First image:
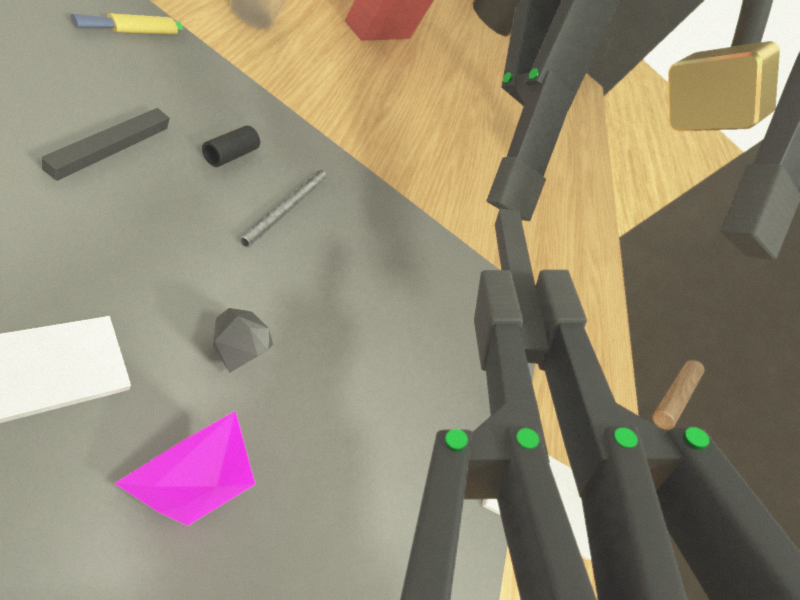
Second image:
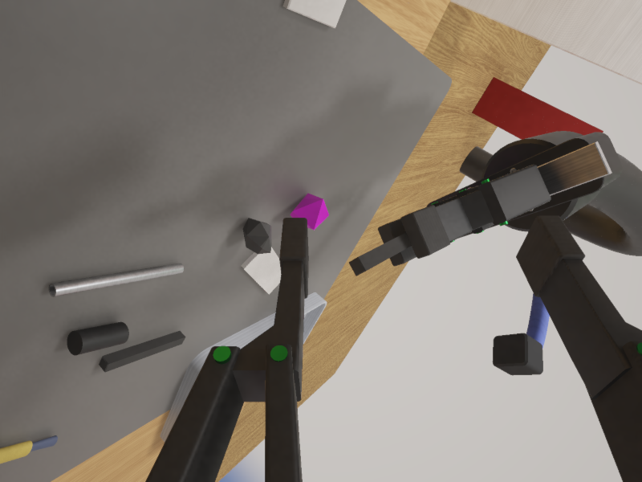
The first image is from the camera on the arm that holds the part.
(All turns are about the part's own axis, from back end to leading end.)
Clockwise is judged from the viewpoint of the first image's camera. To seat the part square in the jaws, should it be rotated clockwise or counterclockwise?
Counterclockwise
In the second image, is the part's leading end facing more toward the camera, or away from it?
Toward
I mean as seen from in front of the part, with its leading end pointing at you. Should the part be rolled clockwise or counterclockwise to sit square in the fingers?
Clockwise
